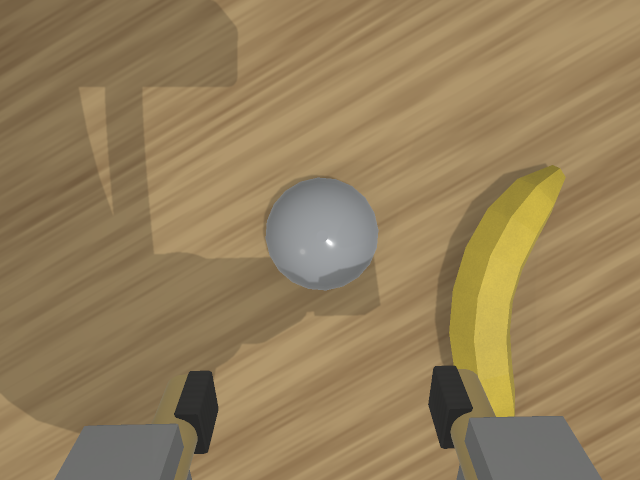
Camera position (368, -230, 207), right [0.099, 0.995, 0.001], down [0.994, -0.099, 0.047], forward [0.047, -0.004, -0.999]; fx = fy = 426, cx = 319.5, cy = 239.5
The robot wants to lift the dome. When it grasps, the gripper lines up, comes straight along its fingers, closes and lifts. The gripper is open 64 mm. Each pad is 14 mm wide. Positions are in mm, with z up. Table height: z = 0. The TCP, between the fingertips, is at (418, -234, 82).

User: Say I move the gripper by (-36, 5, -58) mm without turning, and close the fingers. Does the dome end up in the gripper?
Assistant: No.

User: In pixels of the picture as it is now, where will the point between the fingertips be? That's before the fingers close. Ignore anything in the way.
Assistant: (324, 251)

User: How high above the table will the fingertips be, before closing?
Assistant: 24 mm
